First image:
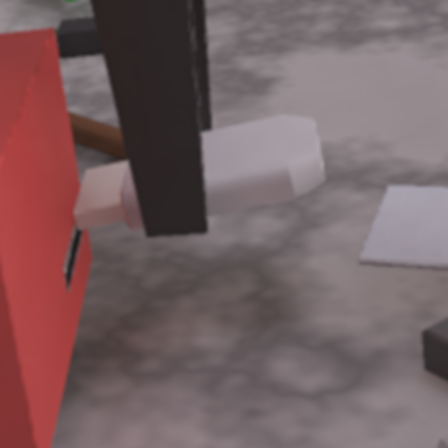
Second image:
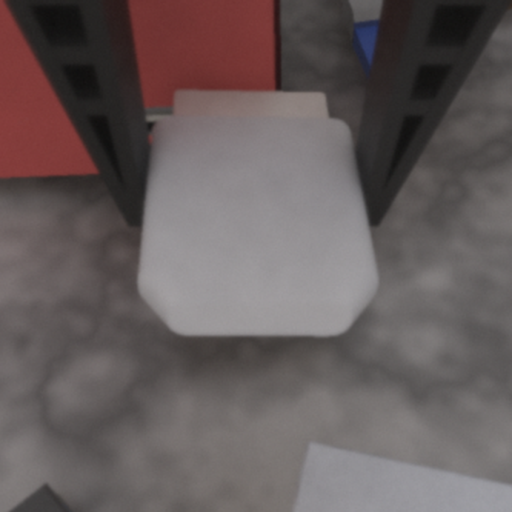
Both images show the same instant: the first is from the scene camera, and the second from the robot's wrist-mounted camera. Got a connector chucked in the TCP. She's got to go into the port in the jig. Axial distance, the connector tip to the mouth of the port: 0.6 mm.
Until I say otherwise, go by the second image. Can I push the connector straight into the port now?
Not yet. Swing the connector's rear end 8° to the far side, pivoting on its tip. Turn it 5° counterclockwise, as seen from its rear end. Move the connector 14.0 mm left and 6.0 mm to the far side. Then guide it straight in.
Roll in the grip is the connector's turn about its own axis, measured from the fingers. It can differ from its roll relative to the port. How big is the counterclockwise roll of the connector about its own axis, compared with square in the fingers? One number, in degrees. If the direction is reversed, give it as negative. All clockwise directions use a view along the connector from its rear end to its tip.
-2
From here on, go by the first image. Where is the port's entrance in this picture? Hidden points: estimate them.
(73, 247)
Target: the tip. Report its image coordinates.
(81, 199)
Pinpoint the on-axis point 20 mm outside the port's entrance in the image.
(169, 242)
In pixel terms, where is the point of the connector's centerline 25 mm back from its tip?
(194, 175)
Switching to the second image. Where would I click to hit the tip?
(249, 101)
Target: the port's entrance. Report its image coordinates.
(172, 120)
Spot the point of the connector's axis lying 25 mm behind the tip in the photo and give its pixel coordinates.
(254, 193)
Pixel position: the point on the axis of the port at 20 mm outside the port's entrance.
(167, 202)
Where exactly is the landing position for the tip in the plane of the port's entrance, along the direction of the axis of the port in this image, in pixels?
(249, 98)
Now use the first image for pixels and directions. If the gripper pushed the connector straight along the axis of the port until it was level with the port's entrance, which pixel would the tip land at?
(78, 199)
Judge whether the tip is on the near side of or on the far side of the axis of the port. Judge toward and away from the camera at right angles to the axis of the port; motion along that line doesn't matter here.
Far side
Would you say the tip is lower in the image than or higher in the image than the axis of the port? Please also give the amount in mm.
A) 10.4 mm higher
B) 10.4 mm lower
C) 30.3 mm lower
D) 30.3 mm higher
A
